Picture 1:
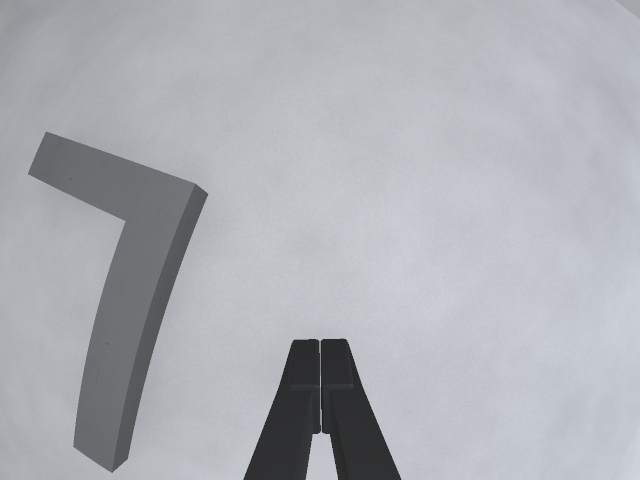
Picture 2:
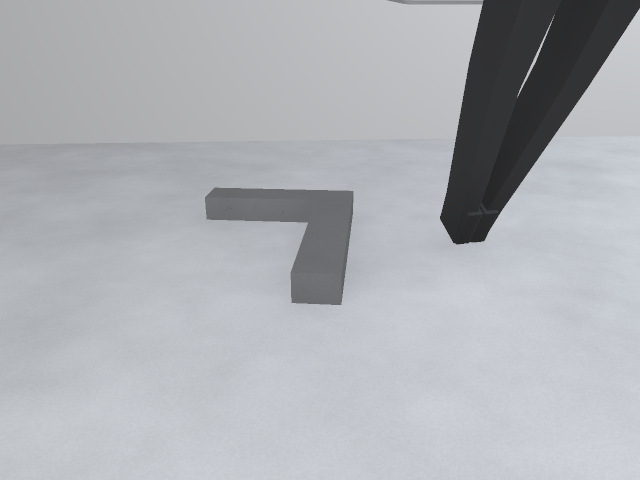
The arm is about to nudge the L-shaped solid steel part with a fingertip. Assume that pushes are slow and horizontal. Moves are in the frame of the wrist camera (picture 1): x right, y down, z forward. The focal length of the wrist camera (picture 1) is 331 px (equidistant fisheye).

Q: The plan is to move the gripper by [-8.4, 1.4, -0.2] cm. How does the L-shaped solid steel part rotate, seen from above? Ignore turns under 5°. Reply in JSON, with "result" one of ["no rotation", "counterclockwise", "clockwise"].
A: {"result": "clockwise"}
